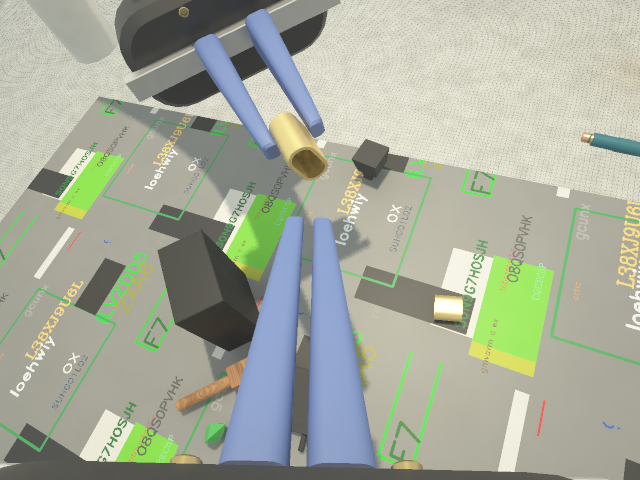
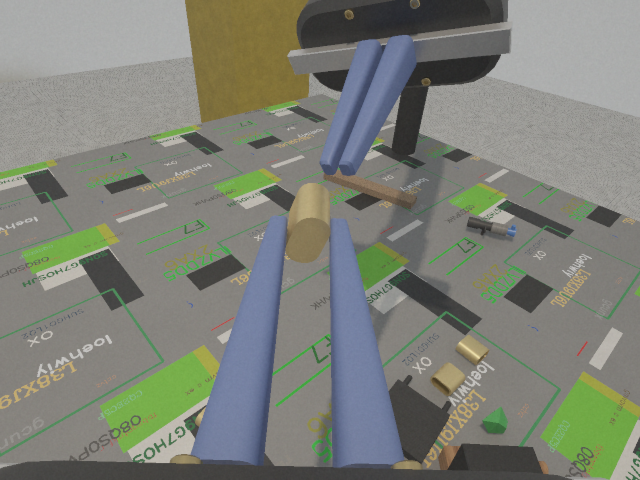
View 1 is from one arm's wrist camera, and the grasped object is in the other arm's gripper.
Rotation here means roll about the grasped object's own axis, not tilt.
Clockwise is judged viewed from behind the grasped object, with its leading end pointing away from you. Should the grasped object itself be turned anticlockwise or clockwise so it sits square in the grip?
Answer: anticlockwise

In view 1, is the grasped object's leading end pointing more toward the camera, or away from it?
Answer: toward

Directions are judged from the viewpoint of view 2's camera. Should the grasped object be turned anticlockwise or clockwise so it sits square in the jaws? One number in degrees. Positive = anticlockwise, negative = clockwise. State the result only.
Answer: 19

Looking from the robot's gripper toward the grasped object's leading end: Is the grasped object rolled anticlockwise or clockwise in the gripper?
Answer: clockwise
